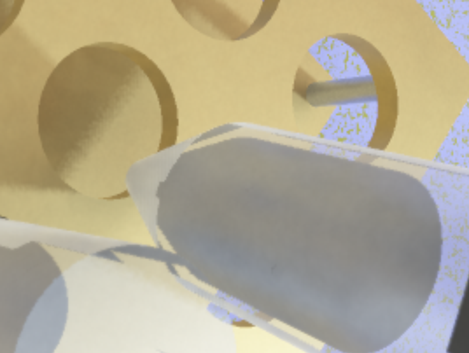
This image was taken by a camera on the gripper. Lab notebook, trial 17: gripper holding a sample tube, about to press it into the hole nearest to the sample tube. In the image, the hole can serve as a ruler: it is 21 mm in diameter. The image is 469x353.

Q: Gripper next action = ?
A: Swing the sample tube's rear end 10.6° up in the image and 3.5° toward the camera, pivoting on its leading end. Shift the sample tube 8 mm up in the image and 4 mm toward the camera. Then slide it straight in.
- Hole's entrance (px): (110, 120)
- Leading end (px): (141, 178)
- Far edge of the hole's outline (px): (178, 119)
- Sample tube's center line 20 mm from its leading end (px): (240, 214)
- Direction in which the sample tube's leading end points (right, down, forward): [-0.45, -0.14, 0.88]
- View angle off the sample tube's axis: 35.8°
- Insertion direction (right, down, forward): [-0.39, 0.04, 0.92]
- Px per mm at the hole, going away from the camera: 6.7
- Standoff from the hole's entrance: 1 mm
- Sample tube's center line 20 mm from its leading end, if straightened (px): (232, 182)
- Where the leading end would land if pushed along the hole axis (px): (139, 178)
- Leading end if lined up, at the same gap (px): (113, 120)
